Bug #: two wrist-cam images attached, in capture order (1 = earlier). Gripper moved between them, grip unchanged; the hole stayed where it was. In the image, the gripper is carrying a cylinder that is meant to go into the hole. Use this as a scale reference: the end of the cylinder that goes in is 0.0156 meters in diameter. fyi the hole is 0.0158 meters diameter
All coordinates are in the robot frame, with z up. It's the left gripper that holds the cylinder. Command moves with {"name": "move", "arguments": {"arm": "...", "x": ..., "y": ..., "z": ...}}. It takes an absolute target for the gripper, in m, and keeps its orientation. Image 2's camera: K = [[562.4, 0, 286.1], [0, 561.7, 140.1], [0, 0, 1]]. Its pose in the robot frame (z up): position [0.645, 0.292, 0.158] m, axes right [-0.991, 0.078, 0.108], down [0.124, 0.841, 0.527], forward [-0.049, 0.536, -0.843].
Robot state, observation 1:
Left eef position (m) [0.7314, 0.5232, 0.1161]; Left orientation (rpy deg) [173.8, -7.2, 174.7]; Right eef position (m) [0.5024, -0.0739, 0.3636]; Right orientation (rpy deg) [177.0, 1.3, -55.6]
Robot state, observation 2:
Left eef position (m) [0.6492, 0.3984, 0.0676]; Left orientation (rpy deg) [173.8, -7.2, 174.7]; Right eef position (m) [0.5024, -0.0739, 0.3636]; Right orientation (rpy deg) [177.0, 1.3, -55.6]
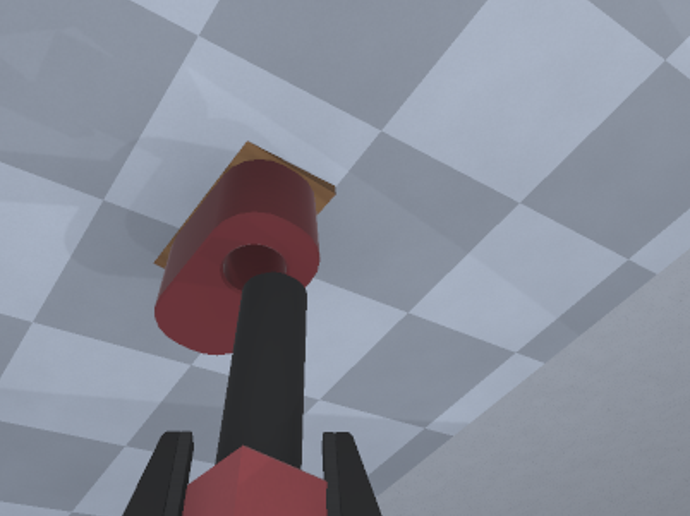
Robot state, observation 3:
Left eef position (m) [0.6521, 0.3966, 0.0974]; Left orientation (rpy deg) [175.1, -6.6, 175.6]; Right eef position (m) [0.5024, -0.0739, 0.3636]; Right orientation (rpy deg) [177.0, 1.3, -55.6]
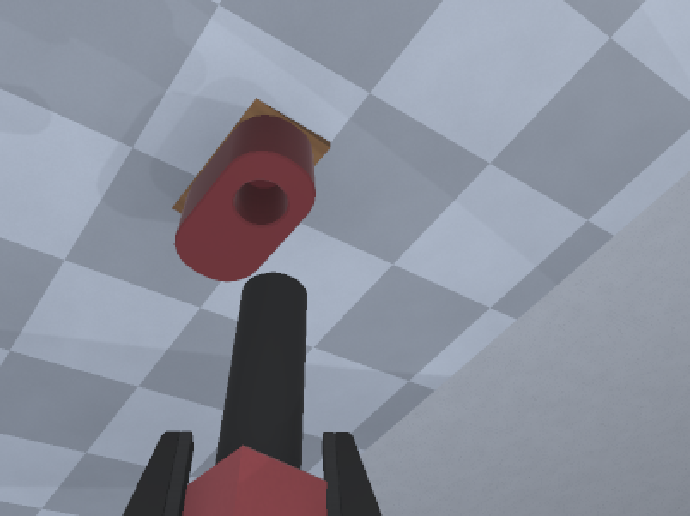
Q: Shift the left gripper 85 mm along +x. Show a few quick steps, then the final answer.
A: Now at [0.6521, 0.3966, 0.0974]
Move by [0.0850, 0.0000, 0.0000]
x: 0.6521 + 0.0850 = 0.7371
y: 0.3966 + 0.0000 = 0.3966
z: 0.0974 + 0.0000 = 0.0974
Answer: {"name": "move", "arguments": {"arm": "left", "x": 0.7371, "y": 0.3966, "z": 0.0974}}
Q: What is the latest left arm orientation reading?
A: [175.1, -6.6, 175.6]
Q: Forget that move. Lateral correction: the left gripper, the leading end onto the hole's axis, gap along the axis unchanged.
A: {"name": "move", "arguments": {"arm": "left", "x": 0.6571, "y": 0.3953, "z": 0.0967}}
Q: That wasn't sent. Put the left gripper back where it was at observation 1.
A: {"name": "move", "arguments": {"arm": "left", "x": 0.7314, "y": 0.5232, "z": 0.1161}}
